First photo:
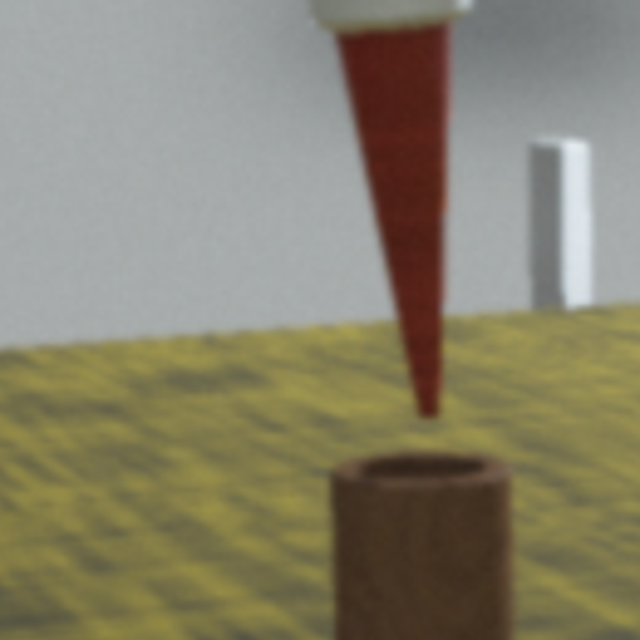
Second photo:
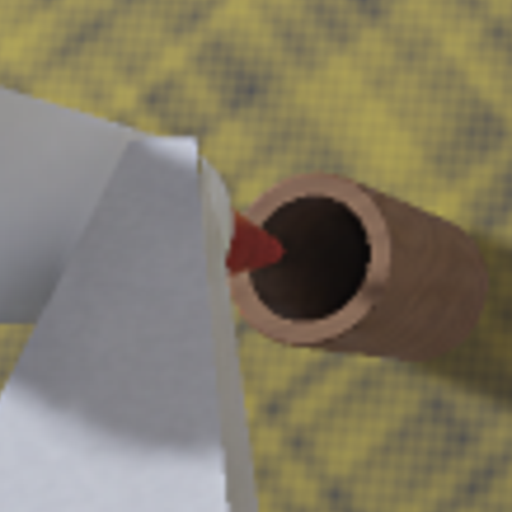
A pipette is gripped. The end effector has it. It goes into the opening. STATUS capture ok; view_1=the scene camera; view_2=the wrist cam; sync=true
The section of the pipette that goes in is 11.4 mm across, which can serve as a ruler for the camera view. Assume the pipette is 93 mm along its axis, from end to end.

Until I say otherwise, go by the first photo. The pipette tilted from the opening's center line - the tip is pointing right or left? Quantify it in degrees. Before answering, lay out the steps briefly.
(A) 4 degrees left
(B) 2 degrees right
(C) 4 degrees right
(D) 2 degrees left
Tip at (429, 416)
30 mm back along its center line: (400, 111)
If it were straight, that would be at (422, 109)
The difference has a component of 22.0 px left
At about 10.44 px/mm, that's 22.0 / 10.44 = 2.1 mm
Its rear end leans asin(2.1 / 30) = 4° that way, so its tip points right
=> C
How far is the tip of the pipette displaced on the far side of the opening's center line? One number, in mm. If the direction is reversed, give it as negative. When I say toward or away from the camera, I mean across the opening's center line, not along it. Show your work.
The first photo: tip at (429, 416), opening at (421, 467)
The second photo: tip at (272, 251), opening at (309, 258)
Let g be the gap along the axis, d the offset away from the first photo's camera, and s the offset to the right in the first photo
s ≈ 1.0 mm
In the first photo it looks 5.0 mm out along the axis: 0.98 g + 0.19 d = 5.0
In the second photo it looks 3.7 mm out along the axis: 0.34 g + 0.79 d + 0.52 s = 3.7
Solving: g = 4.7 mm, d = 2.0 mm
=> 2.0
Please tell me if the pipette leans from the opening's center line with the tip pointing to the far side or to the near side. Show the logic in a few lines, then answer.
If it were straight, the pipette would be seen about 80° from end-on
It's seen about 77° from end-on
Its rear end leans 80 - 77 = 3° to the near side, so its tip points to the far side
=> Far side
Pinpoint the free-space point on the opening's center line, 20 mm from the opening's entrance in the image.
(416, 264)
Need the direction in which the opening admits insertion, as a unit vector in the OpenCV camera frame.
[0.01, 0.97, 0.22]
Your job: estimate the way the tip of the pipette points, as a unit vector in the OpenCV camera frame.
[0.07, 0.96, 0.28]
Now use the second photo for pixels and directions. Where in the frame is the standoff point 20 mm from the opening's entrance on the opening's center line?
(239, 239)
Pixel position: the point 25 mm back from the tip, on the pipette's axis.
(194, 239)
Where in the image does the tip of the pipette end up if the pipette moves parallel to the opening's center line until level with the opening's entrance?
(288, 256)
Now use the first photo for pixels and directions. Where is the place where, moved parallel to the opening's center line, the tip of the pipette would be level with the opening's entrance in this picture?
(430, 463)
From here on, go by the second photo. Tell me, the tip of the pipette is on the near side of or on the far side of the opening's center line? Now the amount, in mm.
Far side, 2.3 mm
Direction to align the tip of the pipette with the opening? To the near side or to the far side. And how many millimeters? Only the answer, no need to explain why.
Near side, 2.3 mm
